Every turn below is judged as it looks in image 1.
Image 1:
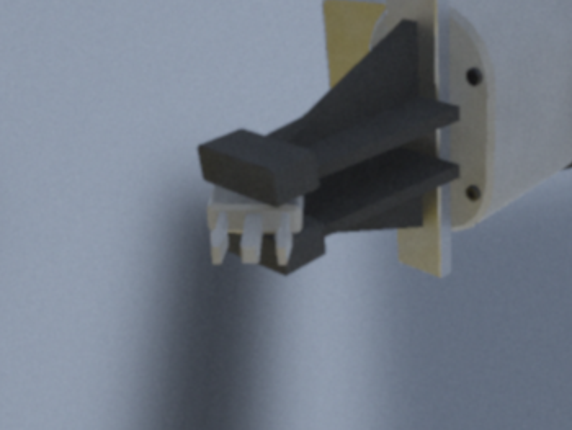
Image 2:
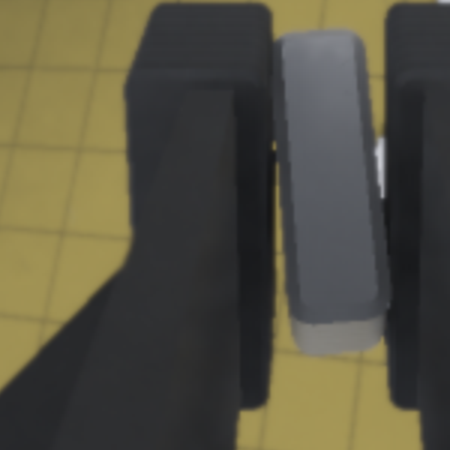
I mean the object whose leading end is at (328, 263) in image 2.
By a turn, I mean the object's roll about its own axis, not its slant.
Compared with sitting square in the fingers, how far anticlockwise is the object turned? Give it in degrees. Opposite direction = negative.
-5
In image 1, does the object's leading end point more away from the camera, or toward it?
Toward
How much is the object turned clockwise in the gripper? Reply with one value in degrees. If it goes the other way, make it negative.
5
